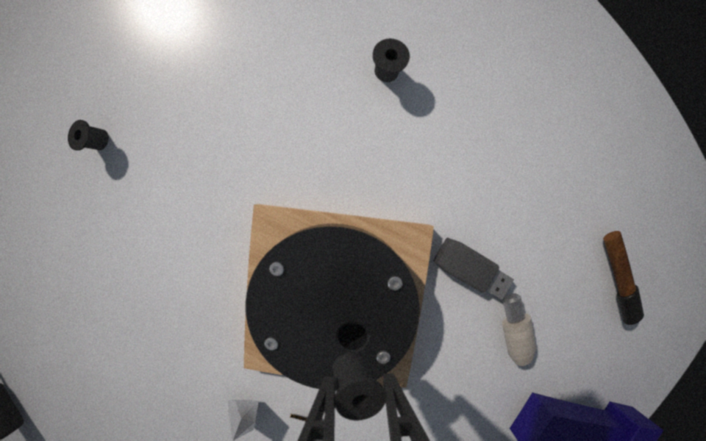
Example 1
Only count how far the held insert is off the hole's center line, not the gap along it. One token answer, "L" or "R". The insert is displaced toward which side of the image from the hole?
L
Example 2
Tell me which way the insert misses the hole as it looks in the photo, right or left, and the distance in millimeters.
Left, 1 millimeter
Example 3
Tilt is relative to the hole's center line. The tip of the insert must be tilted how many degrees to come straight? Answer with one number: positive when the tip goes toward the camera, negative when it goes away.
-6°
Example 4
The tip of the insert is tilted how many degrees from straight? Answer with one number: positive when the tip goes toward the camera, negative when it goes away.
+6°
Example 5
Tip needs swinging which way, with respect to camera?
Away from the camera.
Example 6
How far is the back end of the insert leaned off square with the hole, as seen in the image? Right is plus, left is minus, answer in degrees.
10°
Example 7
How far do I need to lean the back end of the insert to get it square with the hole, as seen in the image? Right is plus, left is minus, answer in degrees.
-10°
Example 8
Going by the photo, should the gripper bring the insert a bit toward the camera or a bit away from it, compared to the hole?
A bit toward the camera, 1 mm.
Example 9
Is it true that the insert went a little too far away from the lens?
Yes
